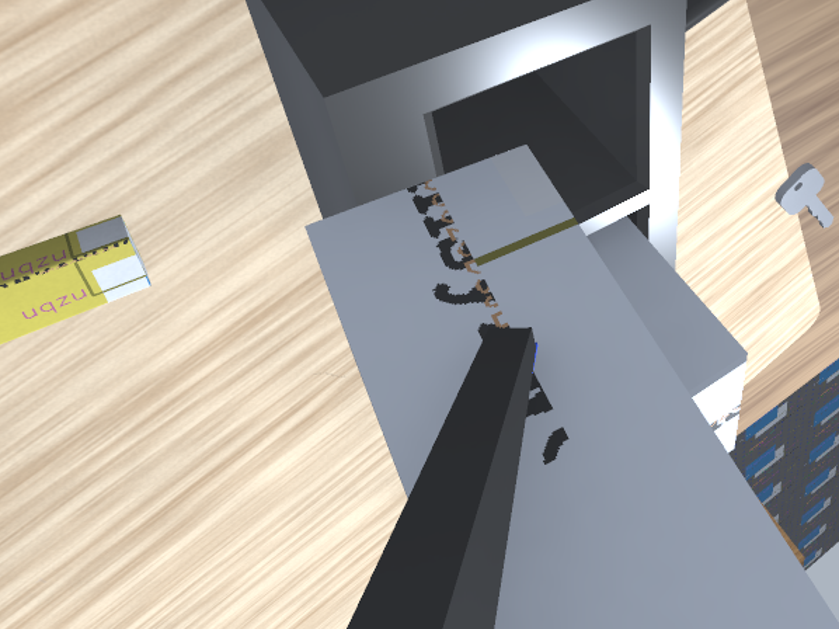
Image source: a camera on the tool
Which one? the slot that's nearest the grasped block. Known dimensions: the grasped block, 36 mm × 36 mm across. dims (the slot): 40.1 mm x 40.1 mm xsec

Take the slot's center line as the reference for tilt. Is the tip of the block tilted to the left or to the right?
The tip is tilted to the right.
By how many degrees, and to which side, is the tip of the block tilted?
5.1° to the right
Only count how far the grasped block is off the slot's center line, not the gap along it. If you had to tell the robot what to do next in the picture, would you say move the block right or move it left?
I'd say move it right.
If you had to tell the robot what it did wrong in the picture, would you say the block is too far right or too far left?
I'd say it's too far left.
